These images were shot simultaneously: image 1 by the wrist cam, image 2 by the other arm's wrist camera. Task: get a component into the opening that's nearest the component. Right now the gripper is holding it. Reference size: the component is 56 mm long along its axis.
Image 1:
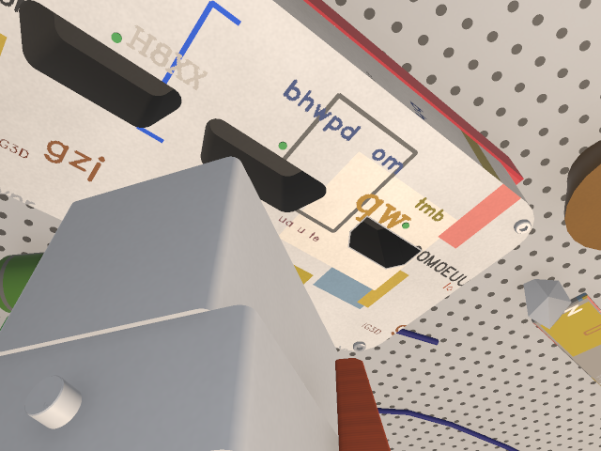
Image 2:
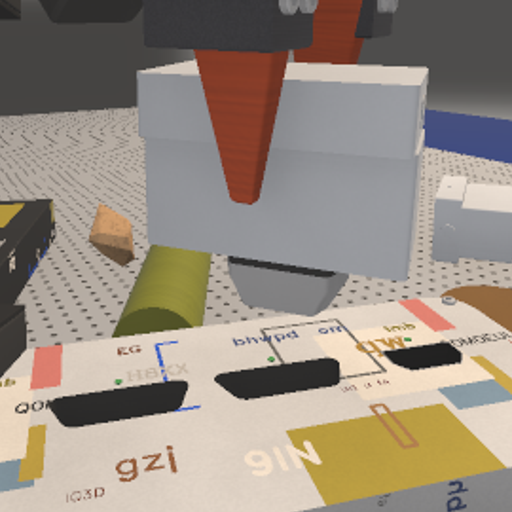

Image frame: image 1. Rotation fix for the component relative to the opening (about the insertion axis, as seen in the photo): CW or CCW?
CCW
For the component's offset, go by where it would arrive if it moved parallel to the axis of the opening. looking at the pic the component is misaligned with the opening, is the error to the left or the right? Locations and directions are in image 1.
to the left
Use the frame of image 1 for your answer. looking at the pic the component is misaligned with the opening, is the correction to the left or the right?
to the right
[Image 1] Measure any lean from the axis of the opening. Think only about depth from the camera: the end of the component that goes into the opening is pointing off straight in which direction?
Toward the camera
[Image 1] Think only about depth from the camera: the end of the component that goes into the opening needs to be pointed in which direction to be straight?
Away from the camera
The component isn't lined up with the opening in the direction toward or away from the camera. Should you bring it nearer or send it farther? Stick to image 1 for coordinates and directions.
Nearer
